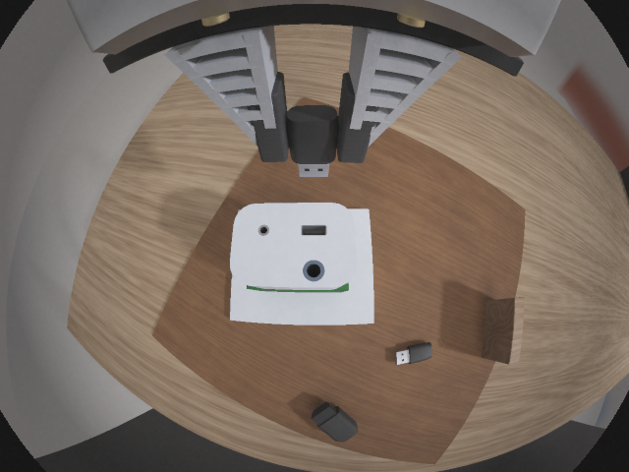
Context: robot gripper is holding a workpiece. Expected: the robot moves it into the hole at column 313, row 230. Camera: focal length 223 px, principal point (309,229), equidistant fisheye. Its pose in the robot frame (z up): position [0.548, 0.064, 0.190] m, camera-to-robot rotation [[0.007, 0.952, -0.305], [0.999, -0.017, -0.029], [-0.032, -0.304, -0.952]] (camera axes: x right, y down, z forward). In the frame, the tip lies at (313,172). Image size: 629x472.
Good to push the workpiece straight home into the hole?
Not yet. Shift the workpiece 0.8 mm left and 15.8 mm closer to the camera. Then guide it straight in.
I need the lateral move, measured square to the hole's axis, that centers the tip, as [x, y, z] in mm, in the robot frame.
[15.8, -0.6, 0.0]
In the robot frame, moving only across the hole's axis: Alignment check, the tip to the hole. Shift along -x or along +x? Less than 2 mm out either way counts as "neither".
+x
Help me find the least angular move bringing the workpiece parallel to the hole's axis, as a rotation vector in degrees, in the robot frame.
[0, 0, 0]
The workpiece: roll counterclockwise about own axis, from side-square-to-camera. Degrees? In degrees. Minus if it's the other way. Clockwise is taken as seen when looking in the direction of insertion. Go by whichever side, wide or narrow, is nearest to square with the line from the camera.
-1
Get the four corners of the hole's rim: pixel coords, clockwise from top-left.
(301,225), (325,225), (325,234), (301,234)
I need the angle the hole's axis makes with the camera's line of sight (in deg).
18 degrees
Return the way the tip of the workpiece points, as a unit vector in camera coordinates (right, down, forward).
[0.03, 0.30, 0.95]
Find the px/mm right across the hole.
1.9
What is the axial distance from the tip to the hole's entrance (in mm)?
30.7 mm
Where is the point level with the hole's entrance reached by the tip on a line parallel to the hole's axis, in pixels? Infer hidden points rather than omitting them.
(314,202)
